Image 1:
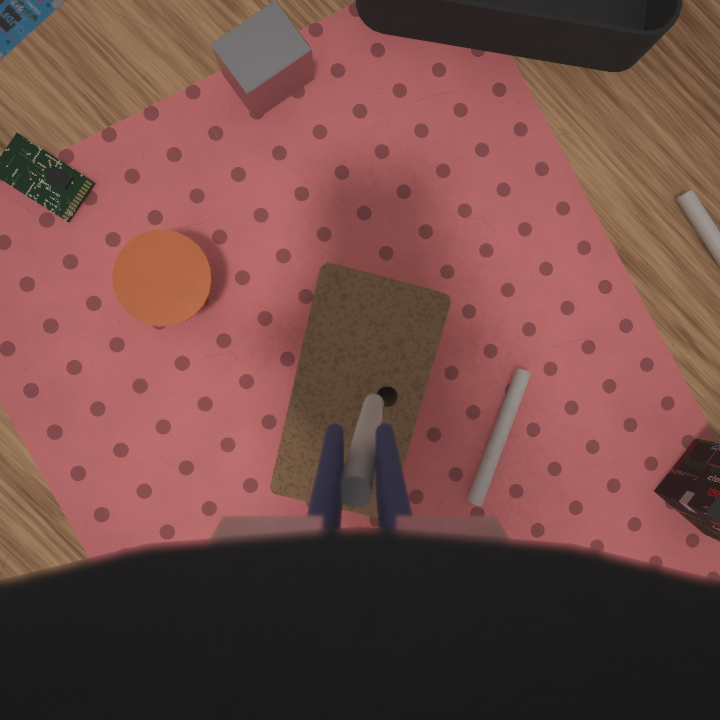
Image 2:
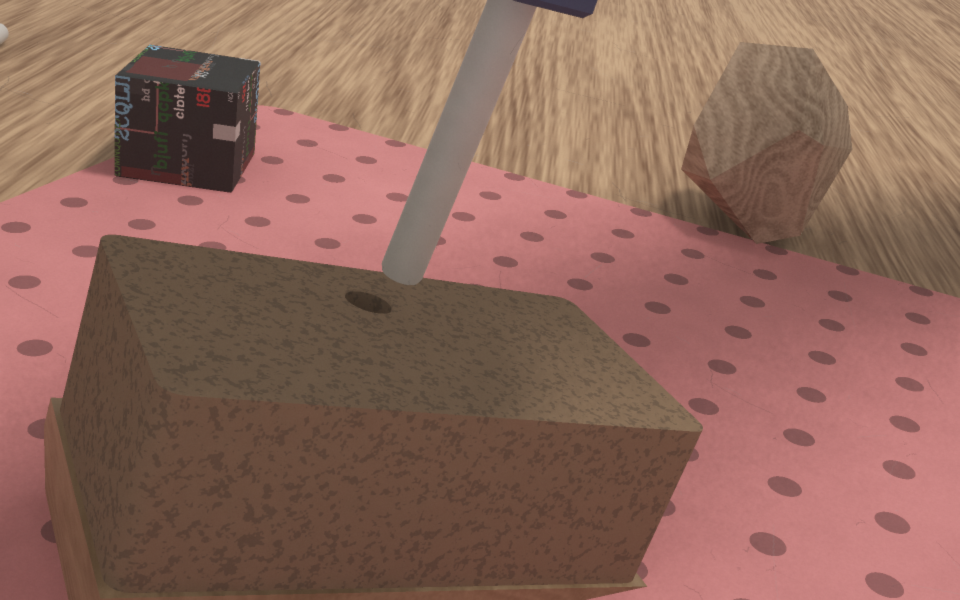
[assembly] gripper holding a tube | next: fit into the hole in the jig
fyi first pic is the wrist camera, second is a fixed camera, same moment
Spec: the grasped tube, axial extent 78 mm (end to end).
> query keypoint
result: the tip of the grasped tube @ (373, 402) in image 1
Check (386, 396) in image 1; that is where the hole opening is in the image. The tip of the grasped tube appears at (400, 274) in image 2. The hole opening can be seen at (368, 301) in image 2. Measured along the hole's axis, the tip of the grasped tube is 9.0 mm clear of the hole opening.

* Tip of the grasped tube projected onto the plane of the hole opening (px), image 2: (386, 316)
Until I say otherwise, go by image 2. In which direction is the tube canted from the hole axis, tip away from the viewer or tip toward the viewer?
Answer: Away
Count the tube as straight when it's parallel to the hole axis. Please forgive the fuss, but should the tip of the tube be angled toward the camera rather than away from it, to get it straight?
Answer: Yes
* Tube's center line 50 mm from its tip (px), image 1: (364, 447)
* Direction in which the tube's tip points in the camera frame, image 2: [-0.38, 0.83, 0.40]
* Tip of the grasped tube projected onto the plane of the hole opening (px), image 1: (373, 396)
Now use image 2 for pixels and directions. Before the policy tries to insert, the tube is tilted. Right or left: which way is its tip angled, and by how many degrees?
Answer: Left, 3 degrees
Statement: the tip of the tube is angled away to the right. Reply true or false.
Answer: false
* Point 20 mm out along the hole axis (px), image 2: (399, 208)
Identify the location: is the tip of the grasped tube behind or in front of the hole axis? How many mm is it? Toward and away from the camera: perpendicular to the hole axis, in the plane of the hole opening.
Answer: In front, 5 mm
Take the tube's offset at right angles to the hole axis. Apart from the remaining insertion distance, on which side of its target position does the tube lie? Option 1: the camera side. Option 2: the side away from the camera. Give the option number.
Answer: 1
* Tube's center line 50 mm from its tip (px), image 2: (501, 29)
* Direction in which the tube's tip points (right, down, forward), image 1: [0.09, -0.18, 0.98]
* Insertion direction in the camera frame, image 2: [-0.33, 0.88, 0.34]
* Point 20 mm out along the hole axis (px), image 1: (390, 410)
